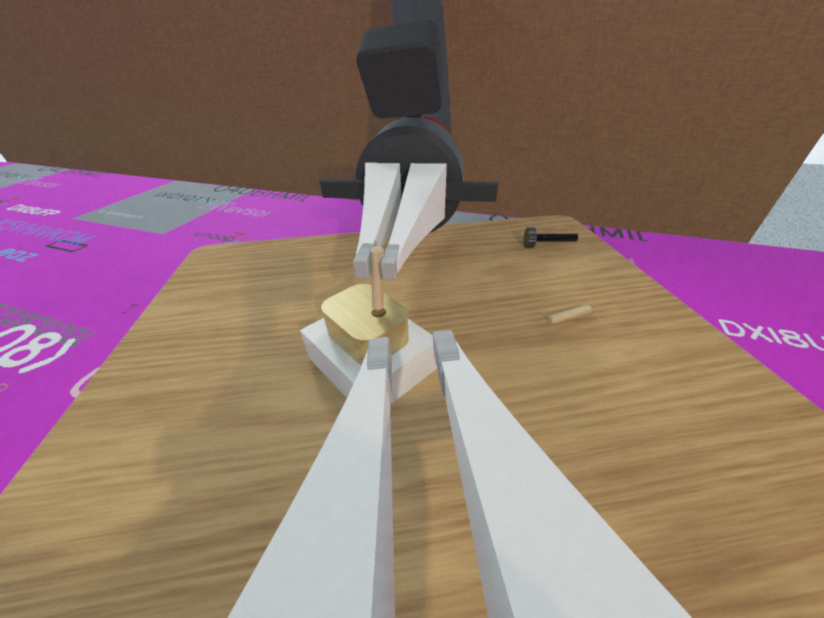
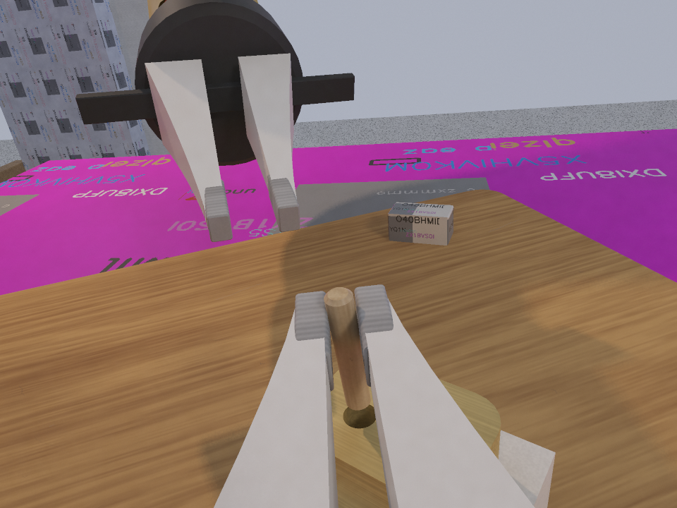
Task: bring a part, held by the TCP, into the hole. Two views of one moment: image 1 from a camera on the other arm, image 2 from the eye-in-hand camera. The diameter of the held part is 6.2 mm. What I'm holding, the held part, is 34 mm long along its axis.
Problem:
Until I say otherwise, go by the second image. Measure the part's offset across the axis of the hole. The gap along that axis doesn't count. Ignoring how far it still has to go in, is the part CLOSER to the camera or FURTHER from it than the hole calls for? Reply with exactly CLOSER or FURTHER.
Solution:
FURTHER
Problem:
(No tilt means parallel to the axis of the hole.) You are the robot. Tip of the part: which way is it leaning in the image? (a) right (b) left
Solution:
a
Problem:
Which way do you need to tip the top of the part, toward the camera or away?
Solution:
away
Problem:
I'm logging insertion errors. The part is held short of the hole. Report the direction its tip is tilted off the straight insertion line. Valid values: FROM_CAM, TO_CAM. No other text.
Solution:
FROM_CAM
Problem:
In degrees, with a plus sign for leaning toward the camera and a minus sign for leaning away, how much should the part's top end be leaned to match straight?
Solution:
-5.8°
